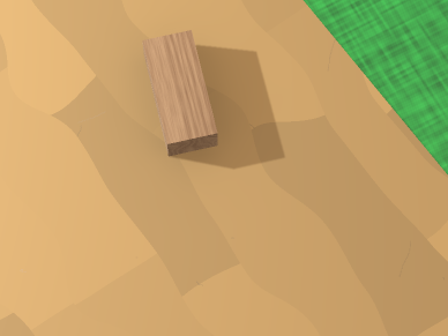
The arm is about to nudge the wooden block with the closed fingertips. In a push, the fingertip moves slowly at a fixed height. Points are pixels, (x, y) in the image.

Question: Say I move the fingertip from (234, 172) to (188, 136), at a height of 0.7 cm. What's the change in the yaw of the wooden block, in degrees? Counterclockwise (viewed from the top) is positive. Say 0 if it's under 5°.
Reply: -14
